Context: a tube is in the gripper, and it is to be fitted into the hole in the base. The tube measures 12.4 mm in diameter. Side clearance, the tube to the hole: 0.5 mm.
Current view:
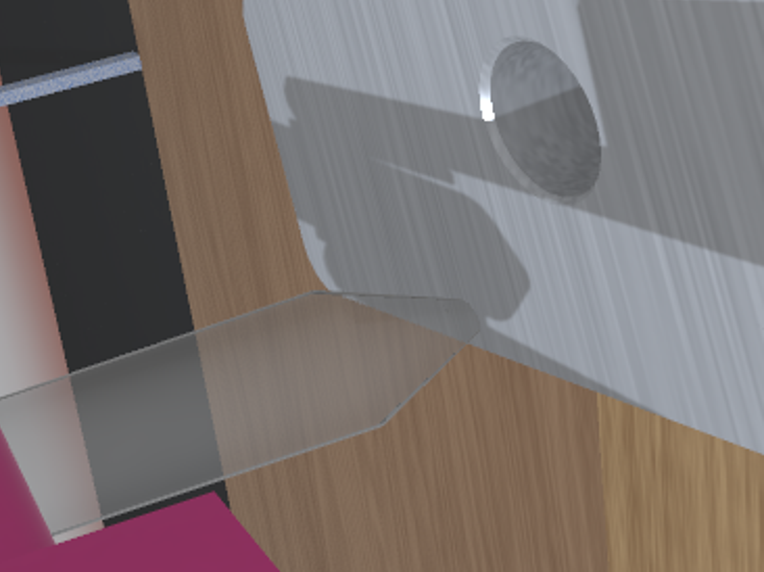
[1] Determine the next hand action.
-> Swing the tube's rear end 5° toward the top of the picture, pivoting on its leading end. Shift the tube 14.2 mm toward the top of the picture and 8.3 mm to the near side. Then guide it straight in.
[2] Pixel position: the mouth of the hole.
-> (535, 120)
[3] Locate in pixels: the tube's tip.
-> (468, 316)
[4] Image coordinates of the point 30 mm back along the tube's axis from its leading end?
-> (138, 427)
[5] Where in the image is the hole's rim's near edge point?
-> (583, 101)
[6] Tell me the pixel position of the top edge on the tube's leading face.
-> (460, 299)
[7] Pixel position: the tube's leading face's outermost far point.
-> (460, 316)
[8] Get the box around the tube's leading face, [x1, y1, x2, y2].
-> [456, 299, 480, 333]
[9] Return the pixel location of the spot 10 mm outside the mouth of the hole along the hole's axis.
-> (416, 151)
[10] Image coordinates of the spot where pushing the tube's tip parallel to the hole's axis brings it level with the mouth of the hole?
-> (550, 295)
